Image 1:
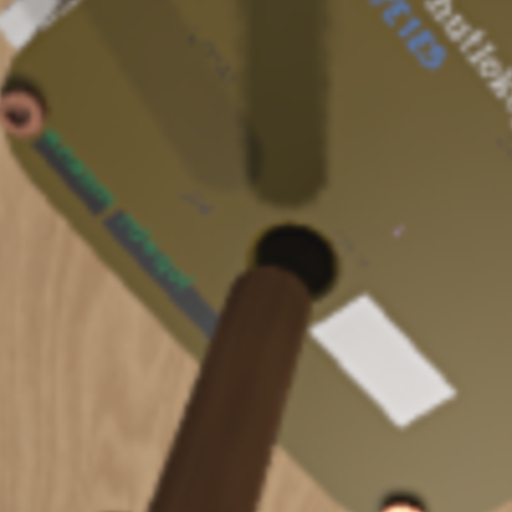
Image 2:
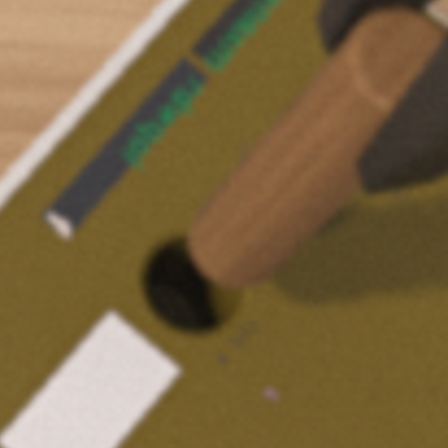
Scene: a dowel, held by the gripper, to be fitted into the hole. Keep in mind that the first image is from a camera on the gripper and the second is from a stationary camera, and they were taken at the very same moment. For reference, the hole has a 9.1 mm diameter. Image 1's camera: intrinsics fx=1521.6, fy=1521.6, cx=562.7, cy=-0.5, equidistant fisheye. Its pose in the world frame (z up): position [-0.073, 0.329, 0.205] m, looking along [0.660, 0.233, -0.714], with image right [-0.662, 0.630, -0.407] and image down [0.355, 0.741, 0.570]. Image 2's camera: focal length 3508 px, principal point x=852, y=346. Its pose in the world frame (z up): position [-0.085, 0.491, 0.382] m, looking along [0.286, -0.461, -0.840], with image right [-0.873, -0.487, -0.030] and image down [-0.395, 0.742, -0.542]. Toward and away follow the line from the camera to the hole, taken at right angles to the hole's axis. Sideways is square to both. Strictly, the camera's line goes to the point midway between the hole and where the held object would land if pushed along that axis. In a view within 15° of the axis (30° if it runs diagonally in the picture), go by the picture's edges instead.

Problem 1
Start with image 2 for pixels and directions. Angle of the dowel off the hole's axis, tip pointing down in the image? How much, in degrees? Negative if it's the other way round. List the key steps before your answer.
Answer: Tip at x=235, y=242
50 mm back along its center line: x=402, y=62
If it were straight, that would be at x=398, y=60
The difference has a component of 1.4 px down in the image
At about 12.52 px/mm, that's 1.4 / 12.52 = 0.1 mm
Its rear end leans asin(0.1 / 50) = 0° that way
Answer: 0
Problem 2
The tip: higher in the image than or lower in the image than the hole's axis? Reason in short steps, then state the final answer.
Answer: Tip at x=235, y=242, hole at x=196, y=282
Gap along the axis ≈ 10.0 mm
Pushed straight in, it lands at x=208, y=273
Its miss has a component of 10.4 px up in the image
Scale that way ≈ 10.65 px/mm
Offset = 10.4 / 10.65 = 1.0 mm
Answer: Higher
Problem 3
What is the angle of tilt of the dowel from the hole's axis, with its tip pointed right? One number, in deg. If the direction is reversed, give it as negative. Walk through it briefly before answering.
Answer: Tip at x=235, y=242
50 mm back along its center line: x=402, y=62
If it were straight, that would be at x=398, y=60
The difference has a component of 4.5 px right
At about 12.85 px/mm, that's 4.5 / 12.85 = 0.4 mm
Its rear end leans asin(0.4 / 50) = 0° that way
Answer: 0
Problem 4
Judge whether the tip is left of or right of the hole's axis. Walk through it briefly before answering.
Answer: Tip at x=235, y=242, hole at x=196, y=282
Gap along the axis ≈ 10.0 mm
Pushed straight in, it lands at x=208, y=273
Its miss has a component of 11.9 px right
Scale that way ≈ 10.94 px/mm
Offset = 11.9 / 10.94 = 1.1 mm
Answer: Right
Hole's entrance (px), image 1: x=293, y=263
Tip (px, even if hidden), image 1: x=270, y=300
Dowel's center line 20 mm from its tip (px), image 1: x=234, y=412
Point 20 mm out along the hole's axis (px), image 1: x=260, y=365
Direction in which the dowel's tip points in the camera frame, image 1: [0.00, -0.33, 0.95]
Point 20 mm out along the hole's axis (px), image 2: x=251, y=219
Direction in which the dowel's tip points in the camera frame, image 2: [-0.41, 0.25, 0.88]
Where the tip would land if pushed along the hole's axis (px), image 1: x=286, y=252
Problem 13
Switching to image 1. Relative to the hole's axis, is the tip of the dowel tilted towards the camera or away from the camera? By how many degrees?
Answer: 0°
